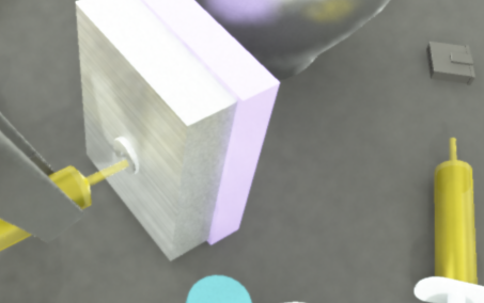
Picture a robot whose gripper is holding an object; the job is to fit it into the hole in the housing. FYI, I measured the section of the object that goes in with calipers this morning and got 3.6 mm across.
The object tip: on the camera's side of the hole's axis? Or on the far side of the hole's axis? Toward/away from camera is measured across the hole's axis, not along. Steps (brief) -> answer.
Tip at [126, 162], hole at [123, 157]
Gap along the axis ≈ 3.3 mm
Pushed straight in, it lands at [134, 159]
Its miss has a component of 8.3 px towards the camera
Scale that way ≈ 0.9 px/mm
Offset = 8.3 / 0.9 = 9.2 mm
Answer: camera's side
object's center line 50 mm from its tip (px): [7, 221]
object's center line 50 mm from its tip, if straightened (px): [7, 221]
